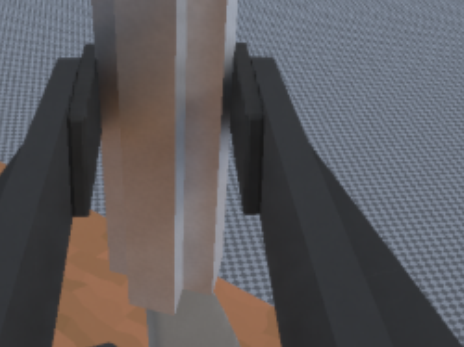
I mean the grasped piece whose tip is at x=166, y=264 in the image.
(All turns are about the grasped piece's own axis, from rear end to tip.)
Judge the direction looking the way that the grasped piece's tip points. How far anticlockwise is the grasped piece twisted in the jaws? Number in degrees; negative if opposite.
-16

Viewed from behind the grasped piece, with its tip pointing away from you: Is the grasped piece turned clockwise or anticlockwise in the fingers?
clockwise
